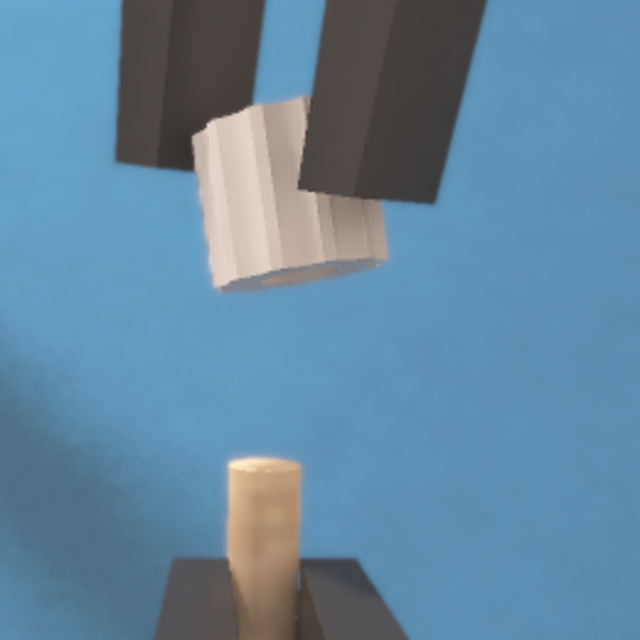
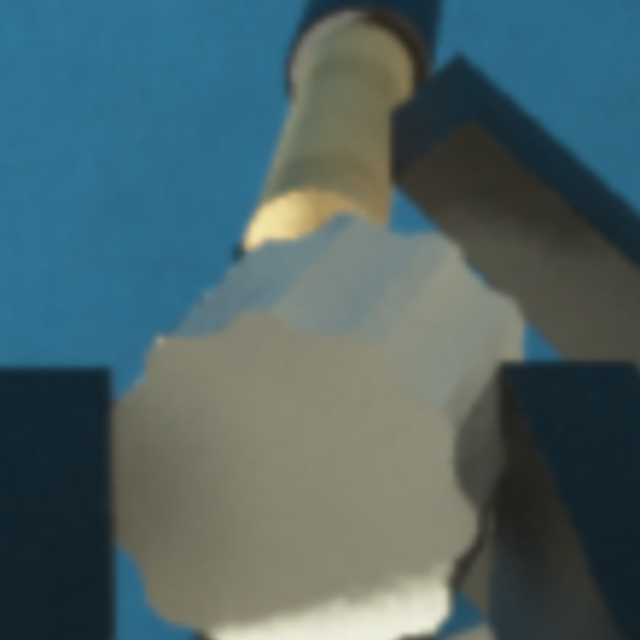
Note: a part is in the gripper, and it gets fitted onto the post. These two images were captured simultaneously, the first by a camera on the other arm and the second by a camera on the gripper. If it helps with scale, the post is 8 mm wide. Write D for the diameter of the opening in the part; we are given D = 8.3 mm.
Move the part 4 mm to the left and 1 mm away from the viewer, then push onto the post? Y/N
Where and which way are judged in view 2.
No. Tilt the part's rear end 11° to the right and 2° toward the viewer, pivoting on its leading end. Then make that move, and slide it straight on.
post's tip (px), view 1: (264, 465)
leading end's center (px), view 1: (300, 276)
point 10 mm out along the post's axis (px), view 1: (266, 374)
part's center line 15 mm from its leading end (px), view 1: (279, 126)
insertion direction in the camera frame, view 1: [0.00, 0.97, 0.25]
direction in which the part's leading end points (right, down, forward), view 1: [0.15, 0.98, 0.12]
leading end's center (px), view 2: (365, 383)
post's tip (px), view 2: (313, 255)
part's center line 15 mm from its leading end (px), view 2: (281, 497)
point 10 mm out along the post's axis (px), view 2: (299, 311)
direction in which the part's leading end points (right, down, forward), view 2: [0.36, -0.32, 0.88]
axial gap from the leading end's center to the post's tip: 20 mm
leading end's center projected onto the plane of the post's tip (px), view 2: (385, 258)
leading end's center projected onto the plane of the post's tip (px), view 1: (295, 470)
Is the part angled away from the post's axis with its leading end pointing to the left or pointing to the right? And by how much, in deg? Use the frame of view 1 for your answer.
right, 9°
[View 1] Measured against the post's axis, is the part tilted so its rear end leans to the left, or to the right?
left
